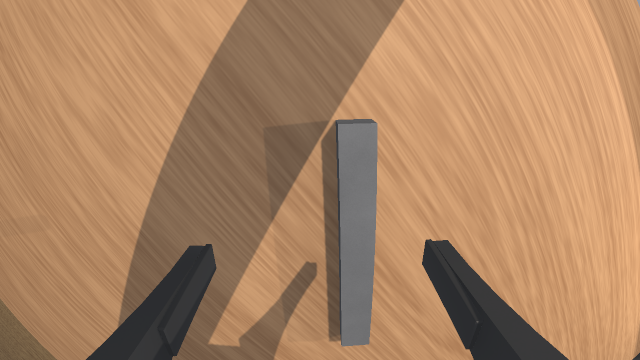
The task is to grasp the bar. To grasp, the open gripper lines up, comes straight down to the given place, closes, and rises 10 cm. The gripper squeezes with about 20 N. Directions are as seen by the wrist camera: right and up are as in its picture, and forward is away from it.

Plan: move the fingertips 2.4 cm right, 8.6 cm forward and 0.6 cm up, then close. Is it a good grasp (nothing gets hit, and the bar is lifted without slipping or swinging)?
Yes.

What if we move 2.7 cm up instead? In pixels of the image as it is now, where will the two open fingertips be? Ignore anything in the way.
(213, 181) and (425, 177)

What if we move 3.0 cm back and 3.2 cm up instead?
(175, 161) and (461, 155)
